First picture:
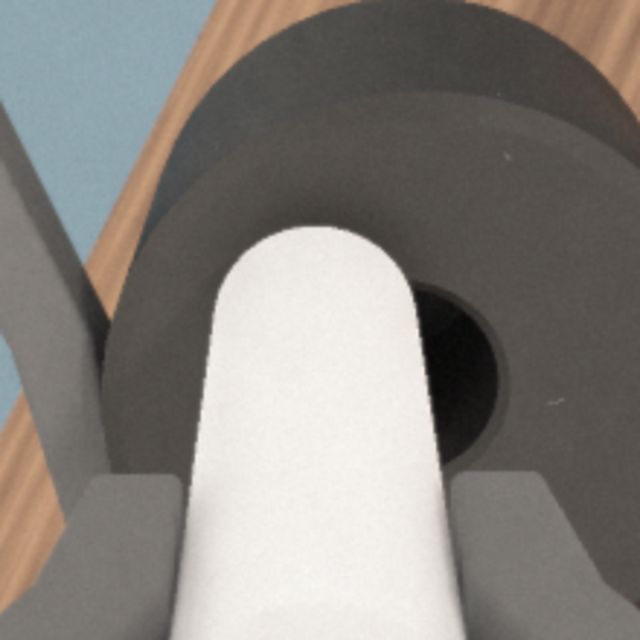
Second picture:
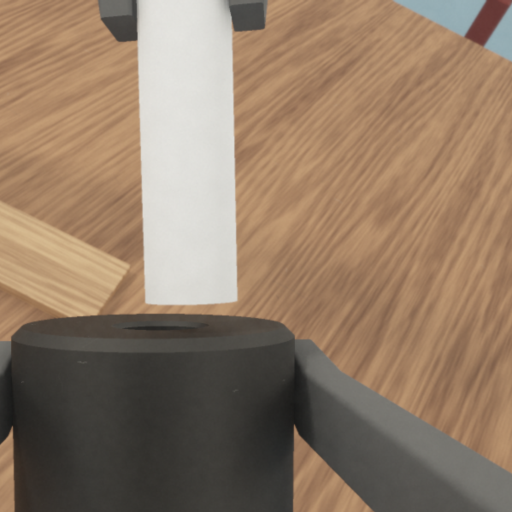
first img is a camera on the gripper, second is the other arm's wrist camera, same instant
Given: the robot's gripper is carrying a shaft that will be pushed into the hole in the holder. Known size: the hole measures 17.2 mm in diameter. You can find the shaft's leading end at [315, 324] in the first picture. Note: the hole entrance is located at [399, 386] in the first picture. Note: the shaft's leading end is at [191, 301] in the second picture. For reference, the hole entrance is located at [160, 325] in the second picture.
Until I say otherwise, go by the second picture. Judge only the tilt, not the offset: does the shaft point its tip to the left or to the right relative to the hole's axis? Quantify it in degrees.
right, 1°
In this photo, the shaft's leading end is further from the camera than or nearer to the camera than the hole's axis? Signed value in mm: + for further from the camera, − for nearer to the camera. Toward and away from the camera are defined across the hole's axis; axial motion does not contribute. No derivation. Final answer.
-8
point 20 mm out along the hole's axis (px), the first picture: [403, 470]
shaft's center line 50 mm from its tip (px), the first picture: [317, 558]
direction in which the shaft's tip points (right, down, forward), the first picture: [0.01, -0.30, 0.95]
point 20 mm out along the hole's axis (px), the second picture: [159, 223]
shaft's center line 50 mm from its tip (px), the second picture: [184, 22]
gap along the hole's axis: 5 mm
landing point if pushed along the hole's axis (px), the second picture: [191, 329]
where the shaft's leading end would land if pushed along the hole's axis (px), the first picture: [316, 305]
